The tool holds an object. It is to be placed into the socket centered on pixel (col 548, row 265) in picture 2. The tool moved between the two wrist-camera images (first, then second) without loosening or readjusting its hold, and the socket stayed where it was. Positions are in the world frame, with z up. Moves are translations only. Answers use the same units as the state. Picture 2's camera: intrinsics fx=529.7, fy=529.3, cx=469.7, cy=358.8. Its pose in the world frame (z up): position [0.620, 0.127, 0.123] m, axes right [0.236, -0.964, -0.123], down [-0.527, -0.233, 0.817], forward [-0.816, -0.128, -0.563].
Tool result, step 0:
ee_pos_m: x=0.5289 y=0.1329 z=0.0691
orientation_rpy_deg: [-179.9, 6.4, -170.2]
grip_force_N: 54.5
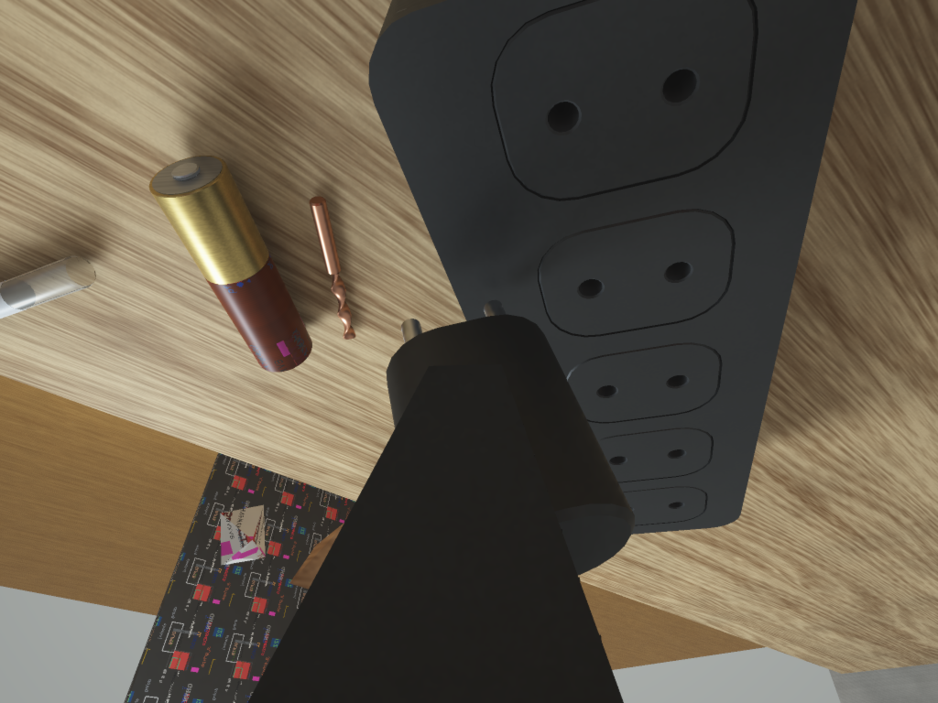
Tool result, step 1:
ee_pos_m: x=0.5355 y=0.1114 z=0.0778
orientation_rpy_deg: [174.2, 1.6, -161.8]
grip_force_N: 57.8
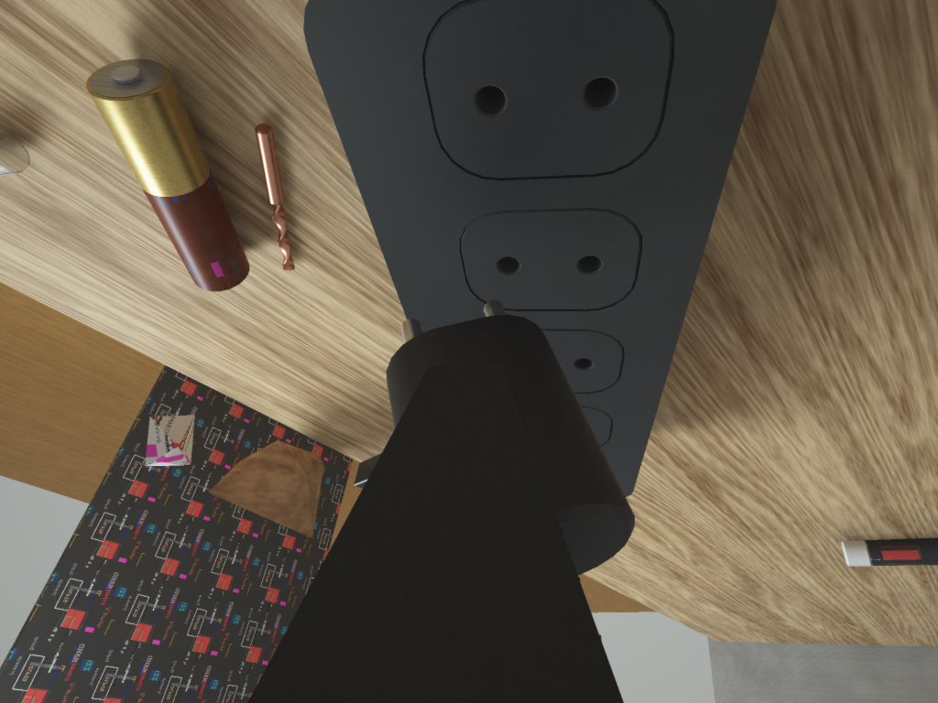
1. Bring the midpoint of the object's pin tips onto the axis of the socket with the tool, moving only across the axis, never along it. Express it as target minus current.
x=0.0073 y=-0.0198 z=0.0000
